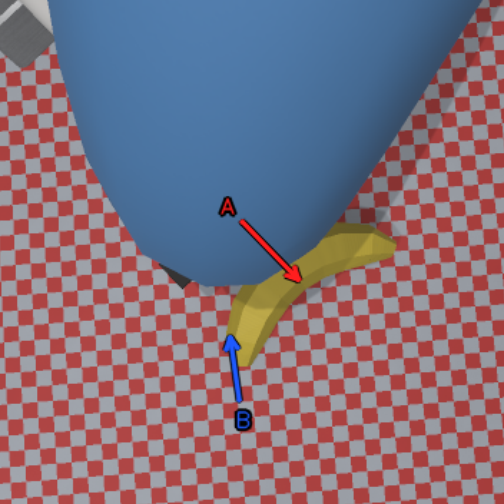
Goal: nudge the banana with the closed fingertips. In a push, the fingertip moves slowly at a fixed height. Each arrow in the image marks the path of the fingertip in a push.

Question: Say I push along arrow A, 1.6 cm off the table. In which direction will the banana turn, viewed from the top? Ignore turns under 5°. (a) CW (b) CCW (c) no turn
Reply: c
